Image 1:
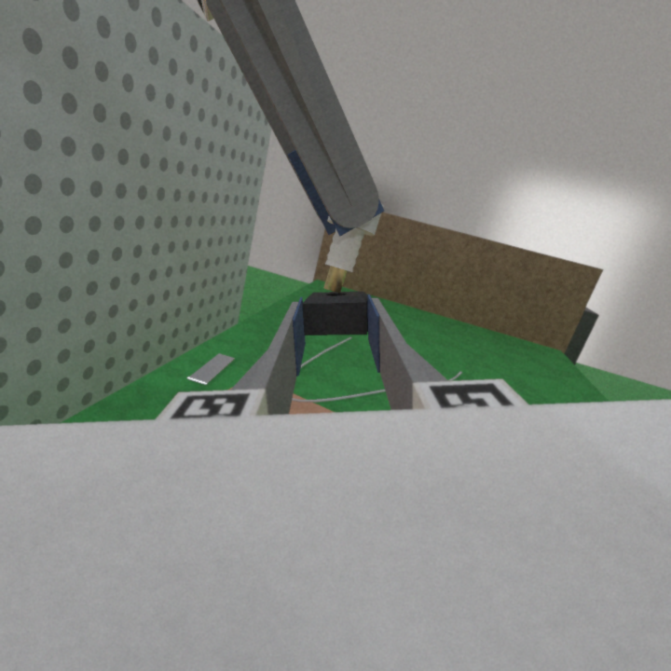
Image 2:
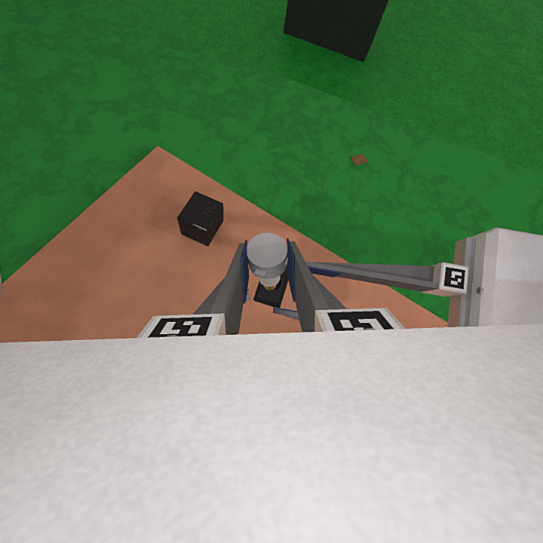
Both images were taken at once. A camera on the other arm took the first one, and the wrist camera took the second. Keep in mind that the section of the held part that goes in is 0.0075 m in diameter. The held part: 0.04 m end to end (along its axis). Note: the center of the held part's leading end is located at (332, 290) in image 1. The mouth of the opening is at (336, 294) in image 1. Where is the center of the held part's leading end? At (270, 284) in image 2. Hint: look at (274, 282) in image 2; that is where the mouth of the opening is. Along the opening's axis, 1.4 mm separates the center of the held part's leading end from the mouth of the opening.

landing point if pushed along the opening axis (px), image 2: (270, 285)
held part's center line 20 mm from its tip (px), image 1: (345, 245)
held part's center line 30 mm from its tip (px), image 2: (267, 259)
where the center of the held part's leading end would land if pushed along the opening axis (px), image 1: (332, 293)

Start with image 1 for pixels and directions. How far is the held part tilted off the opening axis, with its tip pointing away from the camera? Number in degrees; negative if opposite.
-6
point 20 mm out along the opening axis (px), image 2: (274, 278)
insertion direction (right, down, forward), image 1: [0.05, 0.96, 0.26]

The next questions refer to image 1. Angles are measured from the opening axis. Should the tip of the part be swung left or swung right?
It should be swung right.

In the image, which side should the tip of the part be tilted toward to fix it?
Right
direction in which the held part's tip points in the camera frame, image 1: [-0.29, 0.94, 0.16]
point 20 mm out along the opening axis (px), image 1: (334, 246)
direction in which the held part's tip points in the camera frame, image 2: [0.05, 0.48, 0.88]

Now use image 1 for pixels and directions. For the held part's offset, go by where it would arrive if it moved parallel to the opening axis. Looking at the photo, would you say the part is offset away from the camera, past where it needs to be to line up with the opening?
Yes

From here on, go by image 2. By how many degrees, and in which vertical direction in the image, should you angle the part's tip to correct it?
20° up

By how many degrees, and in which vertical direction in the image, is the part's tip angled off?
20° down
